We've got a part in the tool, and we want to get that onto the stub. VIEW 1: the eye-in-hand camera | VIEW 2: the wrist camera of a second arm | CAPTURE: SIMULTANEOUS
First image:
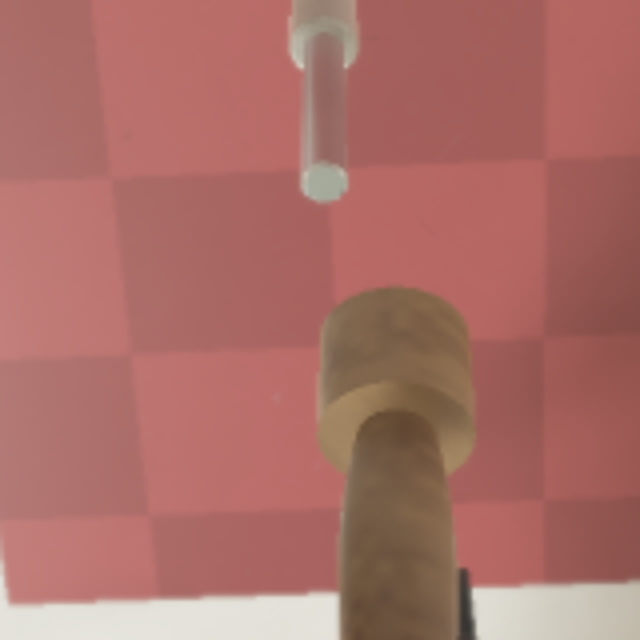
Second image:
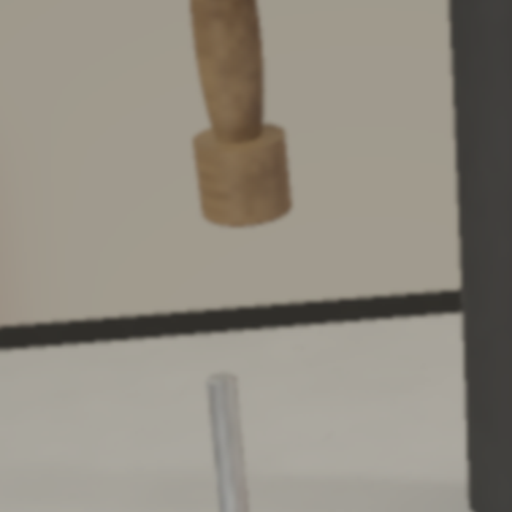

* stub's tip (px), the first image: (324, 184)
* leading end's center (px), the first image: (394, 337)
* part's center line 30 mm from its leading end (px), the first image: (397, 607)
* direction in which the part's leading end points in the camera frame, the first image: [0.03, -0.58, 0.81]
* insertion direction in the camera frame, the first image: [0.00, -0.42, 0.91]
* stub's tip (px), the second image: (220, 376)
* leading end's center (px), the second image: (247, 211)
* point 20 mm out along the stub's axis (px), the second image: (209, 256)
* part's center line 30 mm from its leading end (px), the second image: (224, 14)
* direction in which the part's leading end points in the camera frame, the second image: [0.06, 0.84, 0.53]
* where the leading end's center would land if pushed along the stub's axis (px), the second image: (261, 374)
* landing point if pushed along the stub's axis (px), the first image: (386, 188)

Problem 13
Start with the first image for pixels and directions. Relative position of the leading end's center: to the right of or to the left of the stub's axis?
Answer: right

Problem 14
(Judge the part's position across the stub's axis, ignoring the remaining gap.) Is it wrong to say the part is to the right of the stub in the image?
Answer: No

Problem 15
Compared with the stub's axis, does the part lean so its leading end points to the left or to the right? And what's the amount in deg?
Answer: right, 1.8°

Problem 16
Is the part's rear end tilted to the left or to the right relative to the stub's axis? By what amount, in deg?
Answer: left, 1.8°

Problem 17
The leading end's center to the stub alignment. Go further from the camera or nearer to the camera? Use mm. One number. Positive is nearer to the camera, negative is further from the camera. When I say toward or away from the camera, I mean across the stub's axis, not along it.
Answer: 1

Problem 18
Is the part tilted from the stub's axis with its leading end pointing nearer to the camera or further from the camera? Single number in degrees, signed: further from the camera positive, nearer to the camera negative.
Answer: -10.3

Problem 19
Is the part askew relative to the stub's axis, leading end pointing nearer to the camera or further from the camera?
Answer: nearer

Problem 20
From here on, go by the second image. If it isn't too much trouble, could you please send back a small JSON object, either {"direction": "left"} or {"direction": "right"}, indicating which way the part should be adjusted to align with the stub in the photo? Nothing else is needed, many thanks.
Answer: {"direction": "left"}
